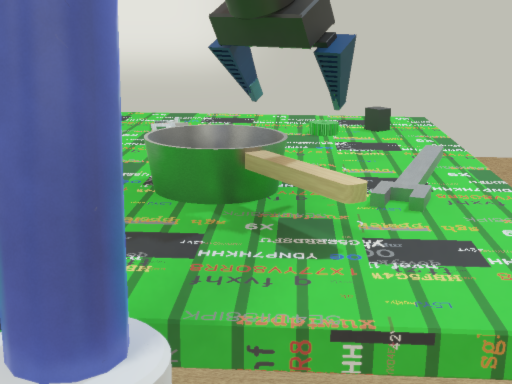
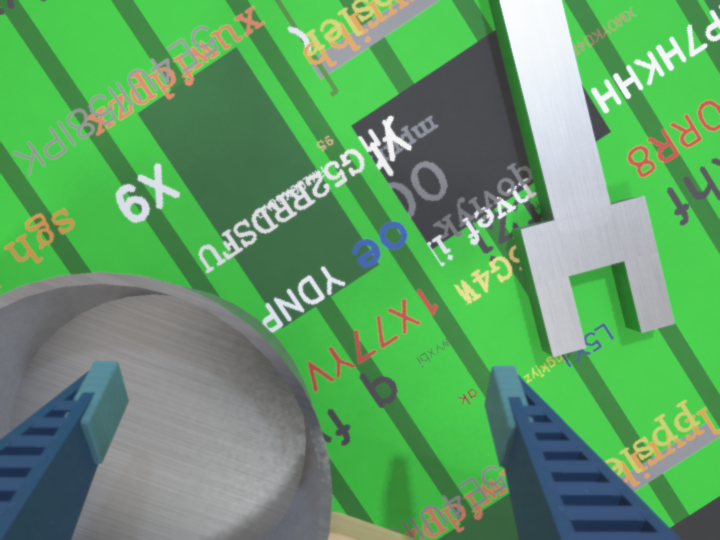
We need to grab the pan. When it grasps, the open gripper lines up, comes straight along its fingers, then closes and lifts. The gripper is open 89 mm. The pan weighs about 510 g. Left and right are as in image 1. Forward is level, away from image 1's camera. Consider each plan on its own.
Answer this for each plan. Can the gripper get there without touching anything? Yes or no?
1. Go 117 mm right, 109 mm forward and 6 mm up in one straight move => Yes
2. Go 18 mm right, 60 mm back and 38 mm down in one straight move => No
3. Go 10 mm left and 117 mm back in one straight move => Yes
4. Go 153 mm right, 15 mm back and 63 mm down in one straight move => Yes
